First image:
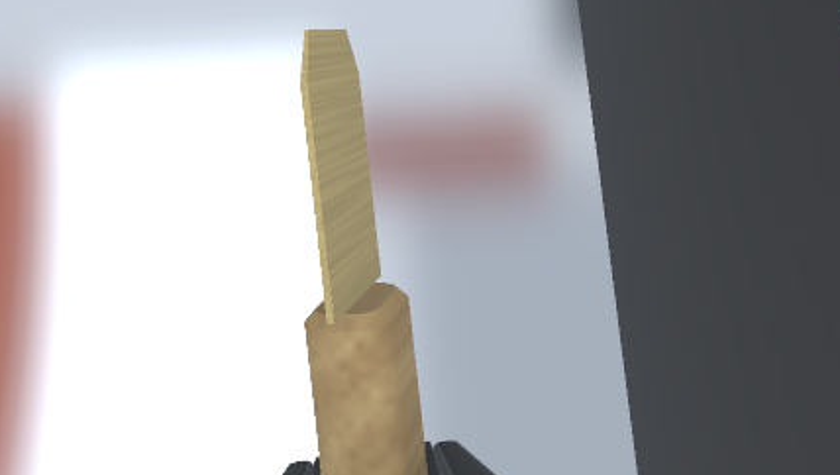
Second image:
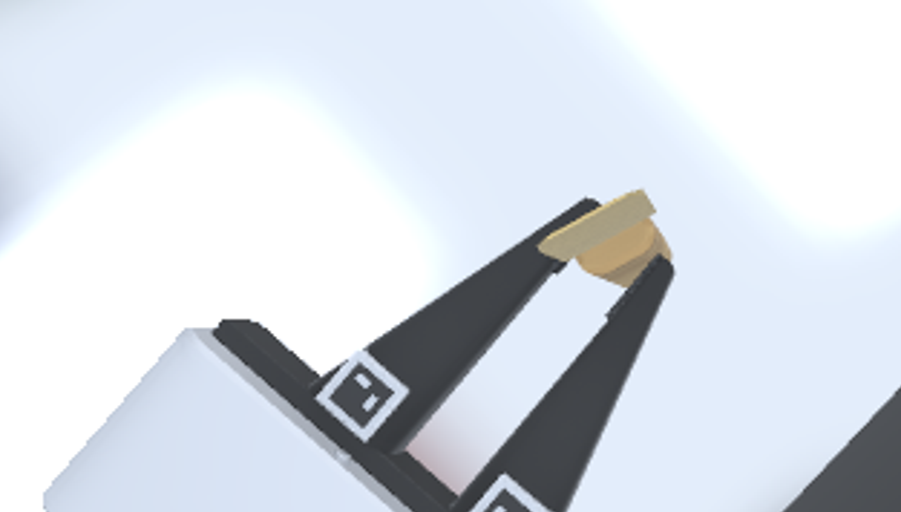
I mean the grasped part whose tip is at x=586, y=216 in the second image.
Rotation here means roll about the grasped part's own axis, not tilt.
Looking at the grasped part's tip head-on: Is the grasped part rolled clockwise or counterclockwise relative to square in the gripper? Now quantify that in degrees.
Clockwise, 21°
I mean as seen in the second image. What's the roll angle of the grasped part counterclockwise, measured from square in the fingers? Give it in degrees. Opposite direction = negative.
-21
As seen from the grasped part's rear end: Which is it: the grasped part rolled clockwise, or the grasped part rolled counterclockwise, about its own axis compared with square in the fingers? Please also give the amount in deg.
Counterclockwise, 21°
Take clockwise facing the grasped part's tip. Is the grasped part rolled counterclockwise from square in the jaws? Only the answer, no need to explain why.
No
